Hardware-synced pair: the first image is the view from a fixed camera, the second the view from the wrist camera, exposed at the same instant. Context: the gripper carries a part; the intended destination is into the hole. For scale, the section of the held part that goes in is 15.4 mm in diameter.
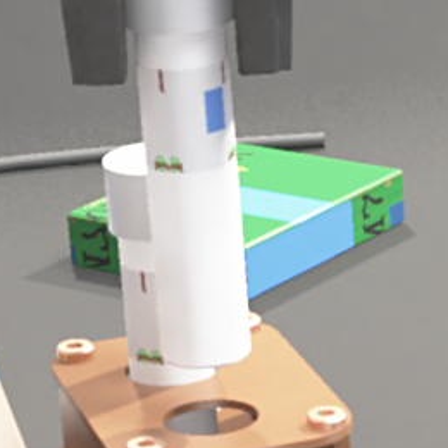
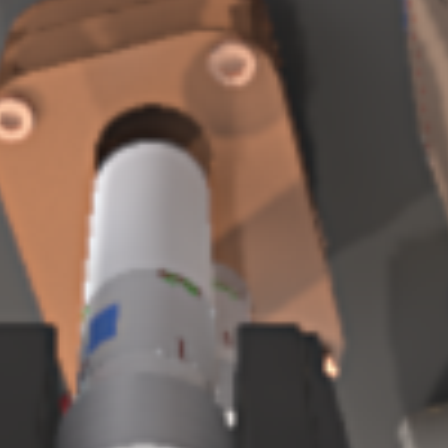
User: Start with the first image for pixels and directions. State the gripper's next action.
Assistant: It's lined up and straight, so slide it straight in.
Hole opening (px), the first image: (210, 417)
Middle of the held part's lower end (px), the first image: (206, 355)
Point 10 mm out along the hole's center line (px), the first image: (206, 364)
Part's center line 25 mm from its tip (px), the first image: (195, 218)
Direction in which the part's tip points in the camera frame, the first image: [0.07, 0.90, 0.44]
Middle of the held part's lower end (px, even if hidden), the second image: (151, 191)
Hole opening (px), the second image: (152, 158)
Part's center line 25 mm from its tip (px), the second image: (149, 281)
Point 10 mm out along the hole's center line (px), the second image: (151, 188)
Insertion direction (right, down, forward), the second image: [0.00, -0.46, 0.89]
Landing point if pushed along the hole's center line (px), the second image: (152, 155)
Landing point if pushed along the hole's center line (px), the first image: (210, 418)
